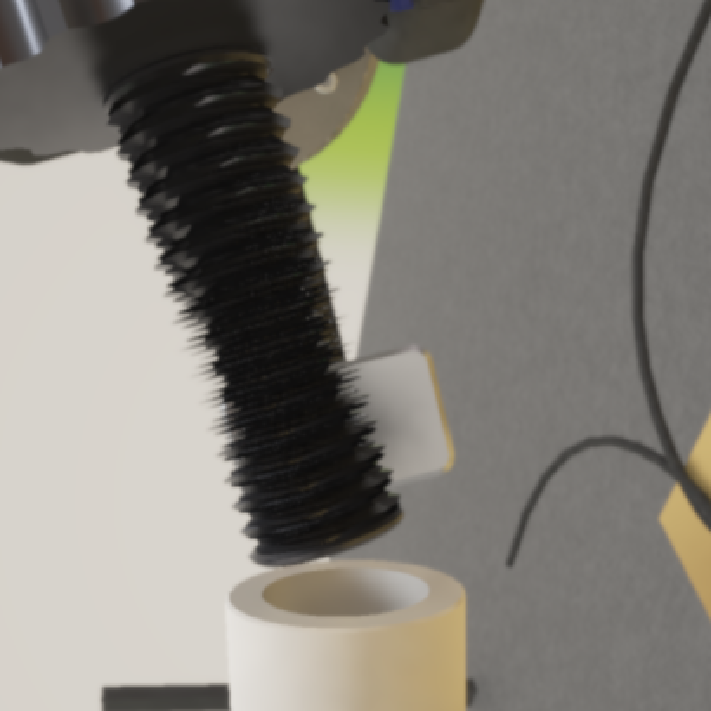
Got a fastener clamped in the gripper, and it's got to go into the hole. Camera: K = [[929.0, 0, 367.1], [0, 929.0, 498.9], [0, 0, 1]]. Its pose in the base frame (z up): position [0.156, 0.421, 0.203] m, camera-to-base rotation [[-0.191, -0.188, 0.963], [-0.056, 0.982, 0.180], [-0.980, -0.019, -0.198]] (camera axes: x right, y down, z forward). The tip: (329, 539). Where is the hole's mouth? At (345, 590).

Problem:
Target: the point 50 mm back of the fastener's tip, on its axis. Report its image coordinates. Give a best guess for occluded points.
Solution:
(199, 121)
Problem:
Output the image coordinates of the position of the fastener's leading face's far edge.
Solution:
(329, 525)
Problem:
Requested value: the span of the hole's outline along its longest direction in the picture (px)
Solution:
167 px
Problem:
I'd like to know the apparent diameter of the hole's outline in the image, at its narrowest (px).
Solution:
49 px
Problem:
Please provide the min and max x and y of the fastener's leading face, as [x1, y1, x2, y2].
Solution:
[257, 514, 400, 567]
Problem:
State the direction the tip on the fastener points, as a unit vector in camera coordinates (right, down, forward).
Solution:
[0.28, 0.94, 0.17]
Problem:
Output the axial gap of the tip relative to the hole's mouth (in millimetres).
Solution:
7.8 mm
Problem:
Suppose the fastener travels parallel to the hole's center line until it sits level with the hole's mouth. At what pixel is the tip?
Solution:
(330, 602)
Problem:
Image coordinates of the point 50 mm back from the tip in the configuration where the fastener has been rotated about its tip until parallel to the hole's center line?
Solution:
(316, 100)
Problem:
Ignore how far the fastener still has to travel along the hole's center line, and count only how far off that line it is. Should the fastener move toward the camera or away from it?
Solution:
away
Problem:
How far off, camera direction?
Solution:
4.8 mm too close to the camera.
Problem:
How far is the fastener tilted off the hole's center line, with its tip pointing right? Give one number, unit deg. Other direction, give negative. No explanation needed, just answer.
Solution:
15
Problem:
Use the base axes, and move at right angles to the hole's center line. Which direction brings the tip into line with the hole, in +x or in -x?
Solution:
+x
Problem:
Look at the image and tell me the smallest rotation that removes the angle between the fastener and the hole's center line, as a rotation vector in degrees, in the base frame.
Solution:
[15, 0, -4]
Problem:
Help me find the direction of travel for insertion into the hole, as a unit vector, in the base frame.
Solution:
[0.00, 1.00, -0.08]
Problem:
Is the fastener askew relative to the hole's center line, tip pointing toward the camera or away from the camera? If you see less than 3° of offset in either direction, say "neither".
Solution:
neither
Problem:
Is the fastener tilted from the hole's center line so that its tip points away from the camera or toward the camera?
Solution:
Toward
